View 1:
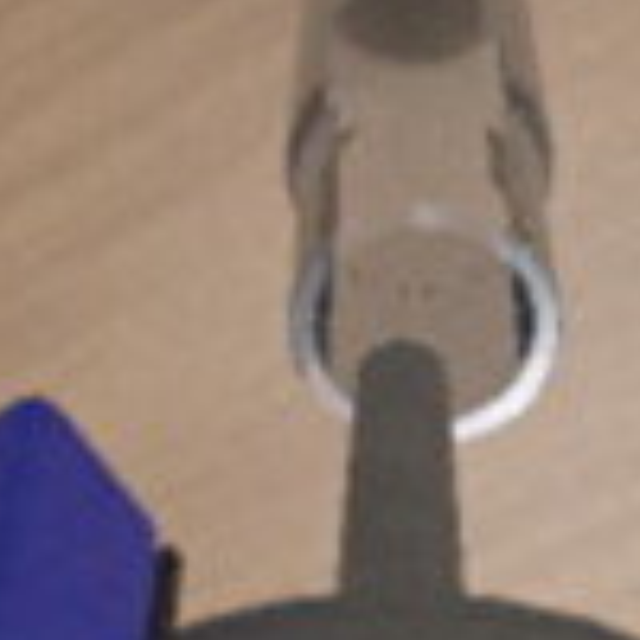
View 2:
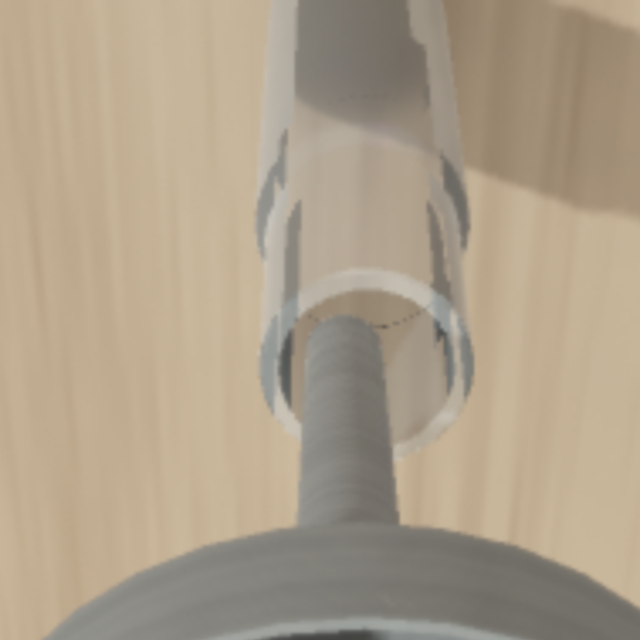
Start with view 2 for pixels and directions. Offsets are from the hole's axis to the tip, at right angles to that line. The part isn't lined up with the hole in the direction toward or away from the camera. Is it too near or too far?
Too near
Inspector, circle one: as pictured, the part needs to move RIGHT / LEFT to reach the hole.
Right
